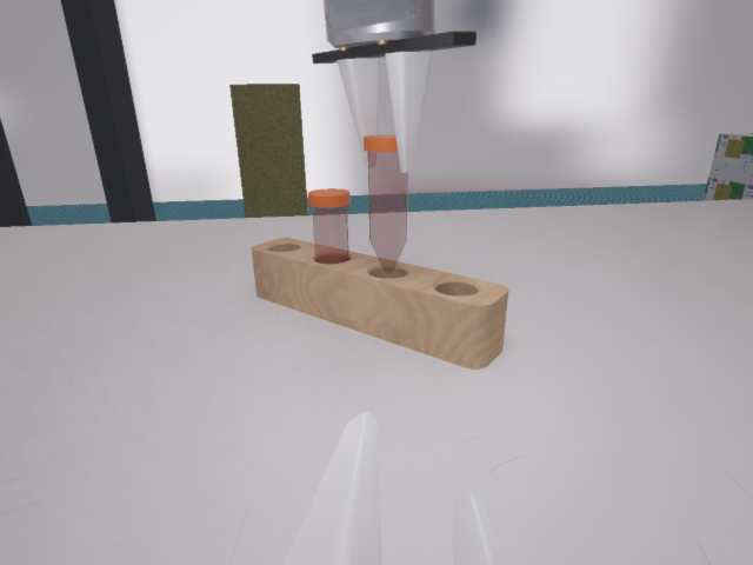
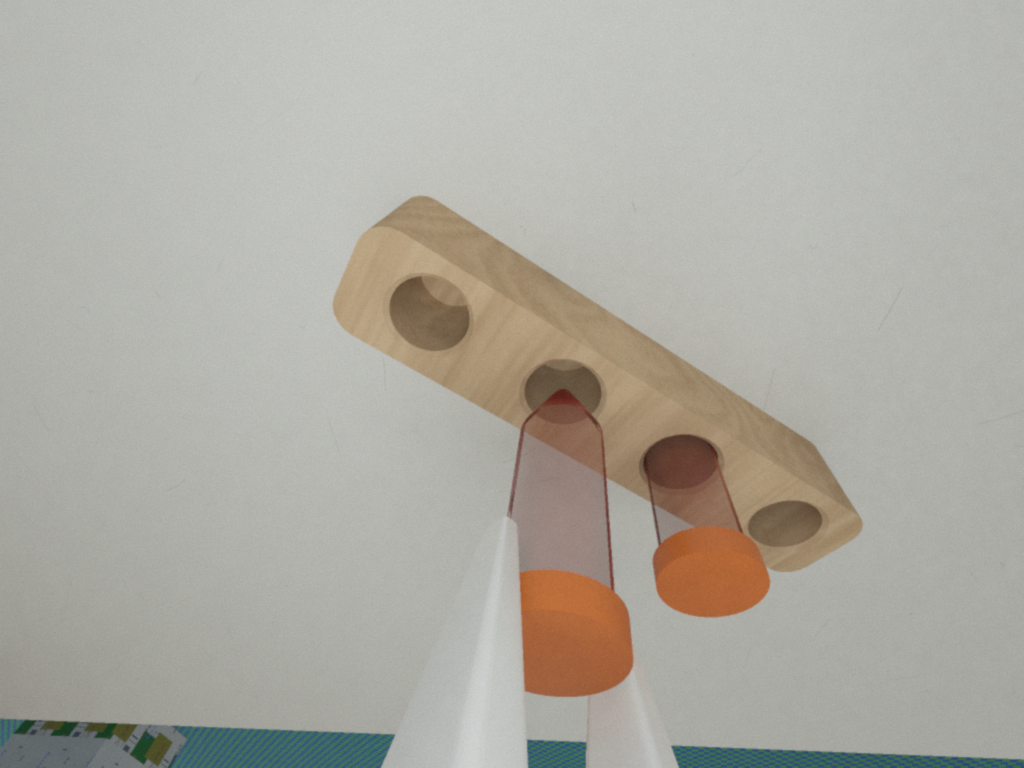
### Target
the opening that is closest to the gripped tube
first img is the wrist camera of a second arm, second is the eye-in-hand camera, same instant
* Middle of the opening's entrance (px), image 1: (388, 271)
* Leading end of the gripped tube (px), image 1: (388, 270)
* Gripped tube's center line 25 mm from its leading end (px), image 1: (388, 234)
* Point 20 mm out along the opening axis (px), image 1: (388, 242)
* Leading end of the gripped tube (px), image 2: (563, 396)
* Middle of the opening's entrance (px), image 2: (562, 396)
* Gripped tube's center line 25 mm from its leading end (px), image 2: (560, 445)
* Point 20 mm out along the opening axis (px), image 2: (560, 434)
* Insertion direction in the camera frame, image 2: [0.11, -0.54, 0.83]
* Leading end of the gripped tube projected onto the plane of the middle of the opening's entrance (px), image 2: (563, 396)
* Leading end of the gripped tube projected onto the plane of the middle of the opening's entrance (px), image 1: (388, 271)

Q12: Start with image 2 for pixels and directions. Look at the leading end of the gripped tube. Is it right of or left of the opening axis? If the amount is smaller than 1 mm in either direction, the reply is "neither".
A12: neither
